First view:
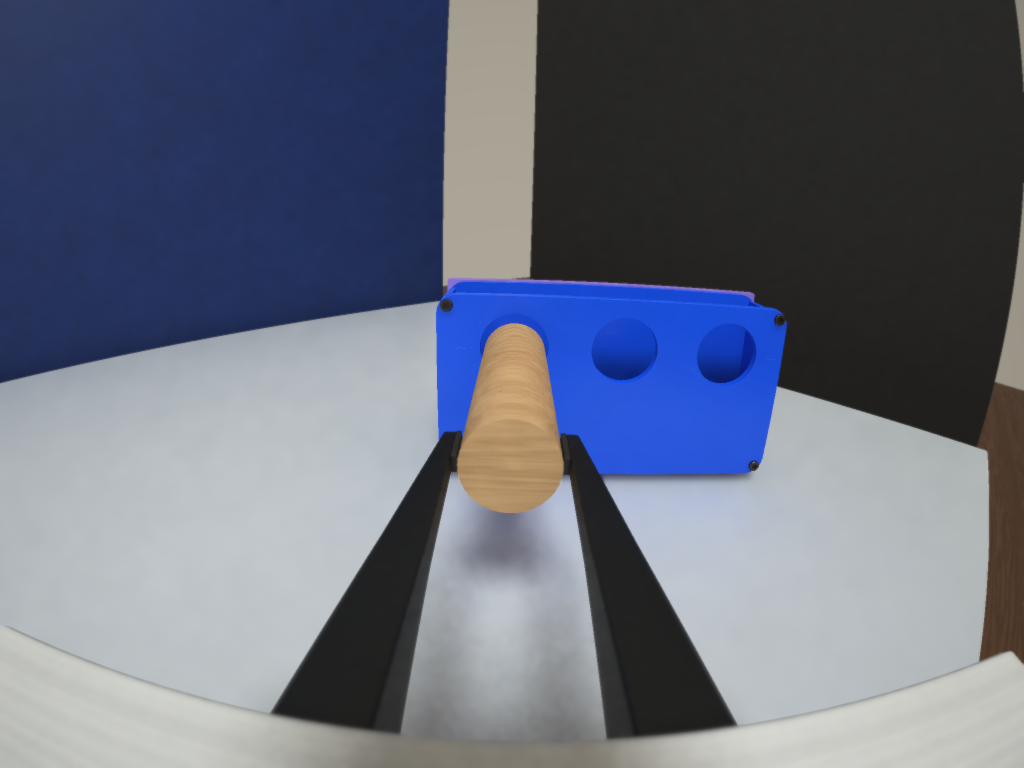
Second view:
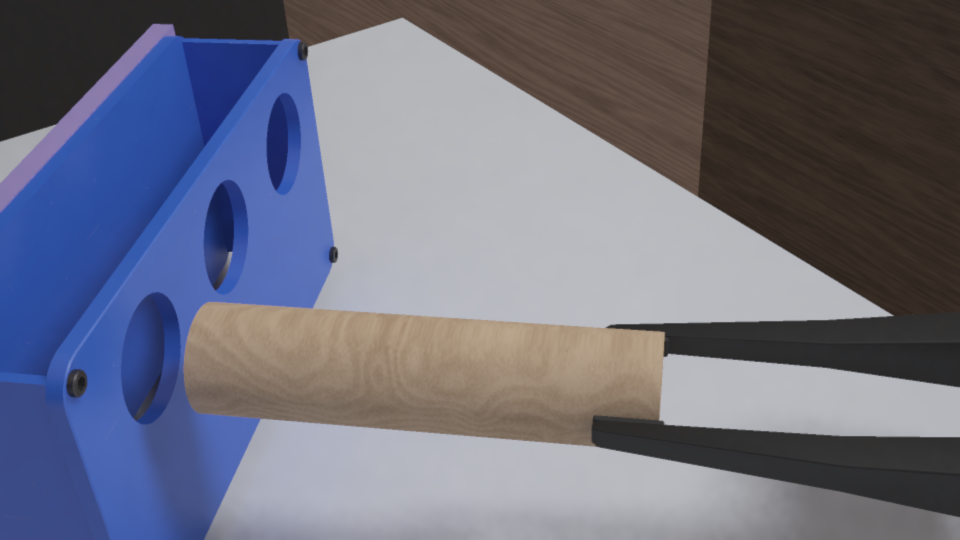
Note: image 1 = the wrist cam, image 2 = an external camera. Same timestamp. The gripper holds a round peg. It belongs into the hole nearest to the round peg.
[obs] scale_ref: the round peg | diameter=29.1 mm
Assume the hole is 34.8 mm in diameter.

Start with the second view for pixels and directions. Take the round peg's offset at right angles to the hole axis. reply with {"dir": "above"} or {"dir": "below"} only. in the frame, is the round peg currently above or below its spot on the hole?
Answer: {"dir": "above"}
